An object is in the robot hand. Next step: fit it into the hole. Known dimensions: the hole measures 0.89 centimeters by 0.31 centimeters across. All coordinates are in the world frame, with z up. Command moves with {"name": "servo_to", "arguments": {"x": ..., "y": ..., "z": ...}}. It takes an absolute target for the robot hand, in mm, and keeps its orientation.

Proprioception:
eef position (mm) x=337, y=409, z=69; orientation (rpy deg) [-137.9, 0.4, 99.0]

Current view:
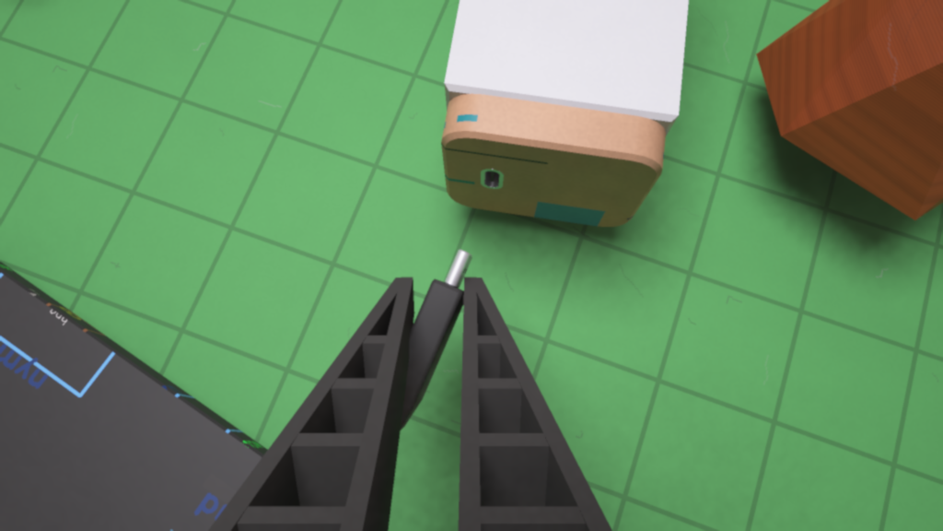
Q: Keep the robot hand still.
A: {"name": "servo_to", "arguments": {"x": 337, "y": 409, "z": 69}}
